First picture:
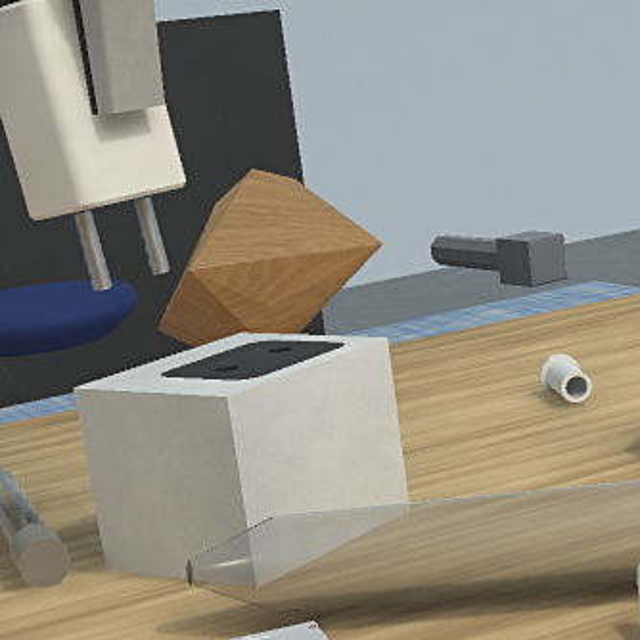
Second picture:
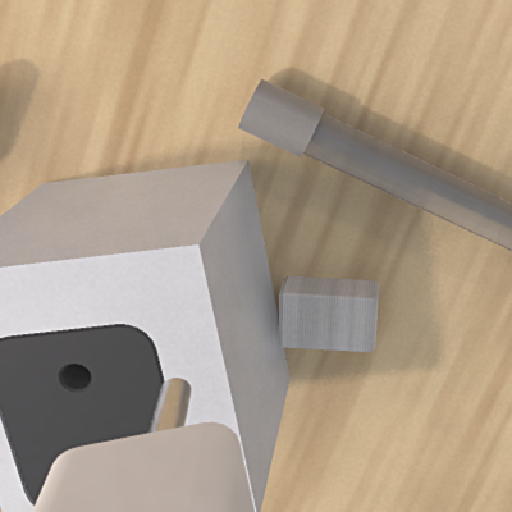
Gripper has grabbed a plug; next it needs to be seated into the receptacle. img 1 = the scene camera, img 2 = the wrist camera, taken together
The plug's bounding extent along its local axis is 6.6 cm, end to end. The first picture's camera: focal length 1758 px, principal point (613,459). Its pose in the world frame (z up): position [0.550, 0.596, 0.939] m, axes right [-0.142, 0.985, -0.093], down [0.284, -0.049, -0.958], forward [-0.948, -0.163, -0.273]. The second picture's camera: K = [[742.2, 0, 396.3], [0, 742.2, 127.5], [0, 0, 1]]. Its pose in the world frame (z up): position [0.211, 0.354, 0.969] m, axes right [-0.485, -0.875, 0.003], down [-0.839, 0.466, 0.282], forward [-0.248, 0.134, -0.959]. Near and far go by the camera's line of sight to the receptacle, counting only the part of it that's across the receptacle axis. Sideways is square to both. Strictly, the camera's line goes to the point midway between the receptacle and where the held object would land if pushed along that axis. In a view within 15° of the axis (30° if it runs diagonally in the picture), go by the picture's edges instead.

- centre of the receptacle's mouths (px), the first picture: (253,359)
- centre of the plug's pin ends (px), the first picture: (132,281)
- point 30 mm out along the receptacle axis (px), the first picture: (234,233)
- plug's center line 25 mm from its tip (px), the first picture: (103,177)
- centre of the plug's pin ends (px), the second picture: (189,443)
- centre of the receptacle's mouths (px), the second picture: (88,423)
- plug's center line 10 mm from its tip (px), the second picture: (180,492)
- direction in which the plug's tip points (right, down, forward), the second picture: [-0.14, -0.26, 0.96]
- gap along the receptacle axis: 0.0203 m
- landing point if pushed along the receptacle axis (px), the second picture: (220,363)
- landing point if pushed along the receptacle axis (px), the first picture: (146,364)
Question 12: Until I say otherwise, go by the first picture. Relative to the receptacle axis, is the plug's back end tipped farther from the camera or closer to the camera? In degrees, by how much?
6° farther
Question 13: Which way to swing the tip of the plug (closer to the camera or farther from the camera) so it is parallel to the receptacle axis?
farther
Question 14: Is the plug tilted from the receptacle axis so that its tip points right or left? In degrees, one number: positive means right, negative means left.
6
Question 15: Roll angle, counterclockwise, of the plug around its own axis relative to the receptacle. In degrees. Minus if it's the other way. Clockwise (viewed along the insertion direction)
0
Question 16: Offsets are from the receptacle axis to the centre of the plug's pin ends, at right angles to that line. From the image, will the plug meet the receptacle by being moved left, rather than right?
No
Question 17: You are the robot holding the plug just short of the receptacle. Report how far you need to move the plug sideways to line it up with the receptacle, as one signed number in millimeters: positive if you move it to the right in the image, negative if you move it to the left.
+24.8 mm
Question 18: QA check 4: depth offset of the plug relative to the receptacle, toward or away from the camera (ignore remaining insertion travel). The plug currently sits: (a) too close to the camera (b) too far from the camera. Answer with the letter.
b
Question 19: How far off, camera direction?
11.6 mm too far from the camera.
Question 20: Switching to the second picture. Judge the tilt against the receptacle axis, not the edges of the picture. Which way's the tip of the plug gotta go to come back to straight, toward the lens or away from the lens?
Toward
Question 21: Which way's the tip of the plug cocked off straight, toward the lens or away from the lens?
Away
